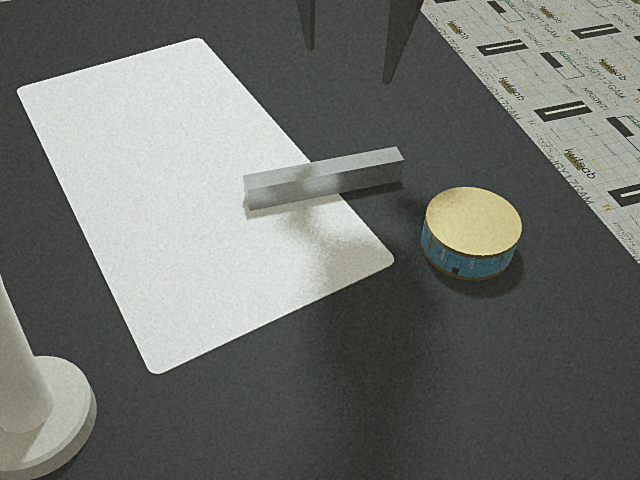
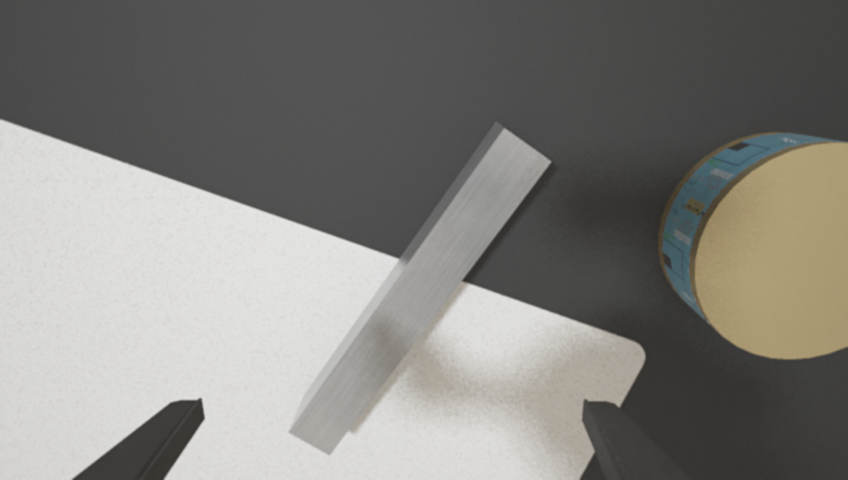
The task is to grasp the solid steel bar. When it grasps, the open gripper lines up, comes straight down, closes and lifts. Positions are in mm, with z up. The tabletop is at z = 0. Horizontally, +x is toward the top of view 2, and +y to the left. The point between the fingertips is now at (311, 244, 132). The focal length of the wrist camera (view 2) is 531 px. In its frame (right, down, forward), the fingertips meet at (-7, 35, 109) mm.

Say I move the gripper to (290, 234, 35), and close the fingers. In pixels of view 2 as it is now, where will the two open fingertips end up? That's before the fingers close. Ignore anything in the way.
(338, 305) and (538, 304)

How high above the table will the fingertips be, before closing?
35 mm

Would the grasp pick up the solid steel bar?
No

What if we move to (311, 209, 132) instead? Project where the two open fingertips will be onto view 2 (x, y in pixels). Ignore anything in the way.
(370, 410) and (754, 411)

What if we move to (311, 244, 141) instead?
(182, 438) and (595, 440)

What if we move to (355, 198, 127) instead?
(423, 195) and (845, 192)

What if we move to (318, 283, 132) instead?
(8, 372) and (387, 372)

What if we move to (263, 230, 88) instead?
(326, 454) and (577, 456)
